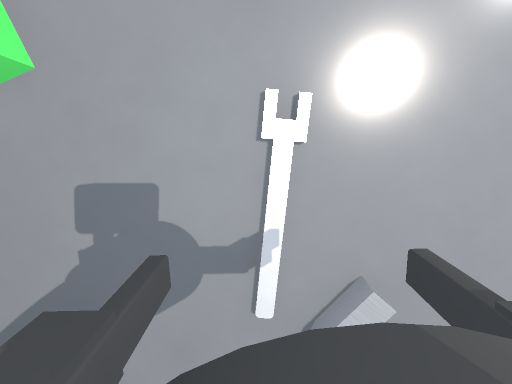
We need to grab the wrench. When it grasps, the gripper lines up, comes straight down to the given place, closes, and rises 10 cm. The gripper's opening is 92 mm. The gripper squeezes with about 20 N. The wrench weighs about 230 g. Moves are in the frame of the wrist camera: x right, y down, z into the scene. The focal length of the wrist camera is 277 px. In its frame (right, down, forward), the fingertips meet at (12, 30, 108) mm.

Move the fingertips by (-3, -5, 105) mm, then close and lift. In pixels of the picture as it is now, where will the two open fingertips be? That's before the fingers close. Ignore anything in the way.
(209, 225) and (328, 222)

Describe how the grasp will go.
The fingers miss it, and close on air.

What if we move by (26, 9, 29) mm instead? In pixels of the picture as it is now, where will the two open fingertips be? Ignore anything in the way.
(240, 272) and (427, 268)

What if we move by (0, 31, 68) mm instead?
(203, 289) and (348, 285)

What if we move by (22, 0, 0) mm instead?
(226, 271) and (462, 265)

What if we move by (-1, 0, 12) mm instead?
(176, 263) and (388, 258)

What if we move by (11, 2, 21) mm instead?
(208, 263) and (406, 258)

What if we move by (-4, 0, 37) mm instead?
(183, 251) and (359, 247)

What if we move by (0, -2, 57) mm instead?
(199, 240) and (354, 236)

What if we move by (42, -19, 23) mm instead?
(274, 218) and (469, 213)
